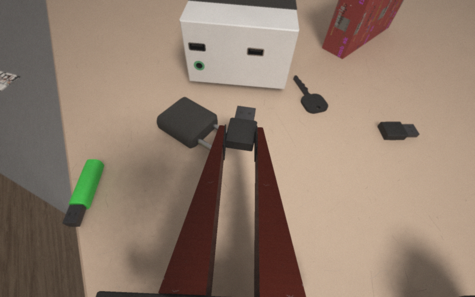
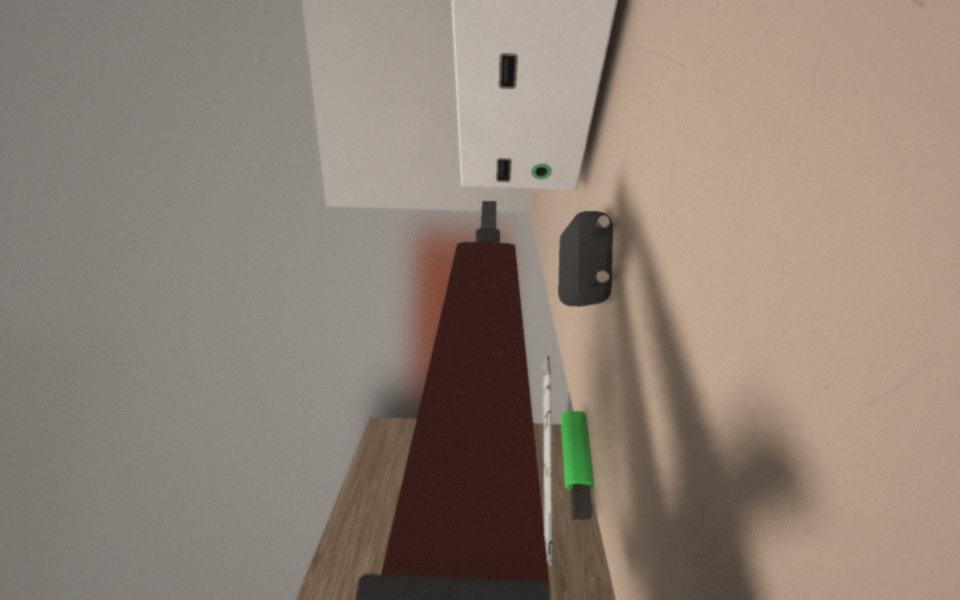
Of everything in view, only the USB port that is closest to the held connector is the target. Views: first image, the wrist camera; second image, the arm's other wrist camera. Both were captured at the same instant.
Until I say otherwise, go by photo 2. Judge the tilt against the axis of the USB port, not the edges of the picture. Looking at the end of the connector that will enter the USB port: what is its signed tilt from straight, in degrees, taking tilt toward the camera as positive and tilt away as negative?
5°

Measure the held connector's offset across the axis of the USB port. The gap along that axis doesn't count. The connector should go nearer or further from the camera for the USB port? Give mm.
Nearer, 4 mm.

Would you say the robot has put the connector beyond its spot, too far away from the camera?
Yes
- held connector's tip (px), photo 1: (246, 109)
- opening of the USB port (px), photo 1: (255, 52)
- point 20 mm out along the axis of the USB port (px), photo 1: (254, 66)
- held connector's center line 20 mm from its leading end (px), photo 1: (241, 132)
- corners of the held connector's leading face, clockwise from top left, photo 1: (237, 105), (255, 107), (255, 112), (237, 110)
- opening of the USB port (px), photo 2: (508, 71)
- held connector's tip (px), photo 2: (489, 213)
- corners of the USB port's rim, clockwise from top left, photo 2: (501, 55), (515, 55), (513, 86), (500, 86)
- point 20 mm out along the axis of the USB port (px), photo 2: (507, 101)
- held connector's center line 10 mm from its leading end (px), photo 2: (488, 238)
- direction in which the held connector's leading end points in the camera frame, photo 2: [0.03, -0.88, 0.48]
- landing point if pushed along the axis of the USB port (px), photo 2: (495, 79)
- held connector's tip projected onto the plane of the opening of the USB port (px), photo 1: (251, 46)
